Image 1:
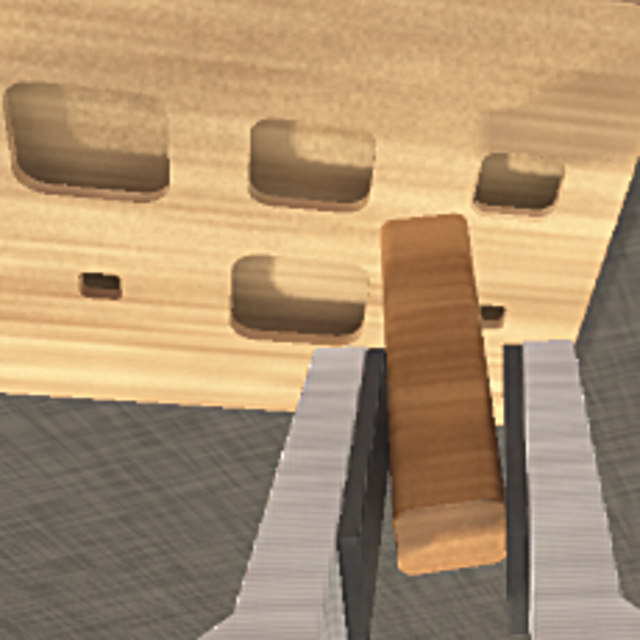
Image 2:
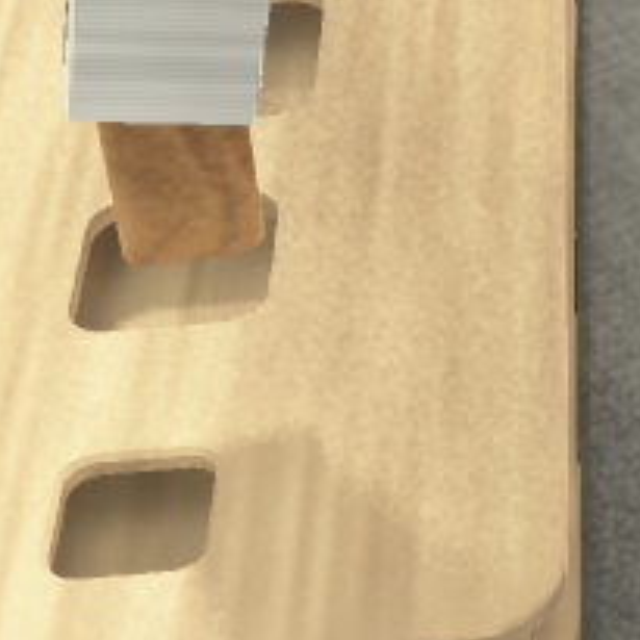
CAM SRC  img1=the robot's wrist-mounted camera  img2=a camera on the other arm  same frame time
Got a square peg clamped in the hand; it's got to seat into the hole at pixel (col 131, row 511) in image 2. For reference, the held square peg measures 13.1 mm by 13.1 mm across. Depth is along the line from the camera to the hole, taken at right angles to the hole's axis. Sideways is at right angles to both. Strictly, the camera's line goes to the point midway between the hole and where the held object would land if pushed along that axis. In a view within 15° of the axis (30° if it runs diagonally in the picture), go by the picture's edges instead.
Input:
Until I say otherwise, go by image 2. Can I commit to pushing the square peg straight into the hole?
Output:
Not yet. Tilt the square peg's tail end 3 degrees left and 6 degrees farther from the camera, pivoting on its leading end. Roll it 11 degrees clockwise, as seen from its tail end. Shift the square peg 13.0 mm left and 13.5 mm closer to the camera. Then slide it straight in.
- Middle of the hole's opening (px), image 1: (519, 188)
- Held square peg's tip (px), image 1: (425, 247)
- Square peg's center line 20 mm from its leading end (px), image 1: (435, 349)
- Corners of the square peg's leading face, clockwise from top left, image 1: (378, 219), (466, 210), (470, 272), (385, 282)
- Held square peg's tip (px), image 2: (190, 211)
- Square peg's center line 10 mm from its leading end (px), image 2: (177, 136)
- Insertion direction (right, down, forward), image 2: [0.04, 0.76, 0.65]
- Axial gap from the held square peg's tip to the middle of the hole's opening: 22.7 mm
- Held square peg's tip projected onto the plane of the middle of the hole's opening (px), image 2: (235, 379)
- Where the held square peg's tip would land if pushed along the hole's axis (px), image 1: (429, 144)
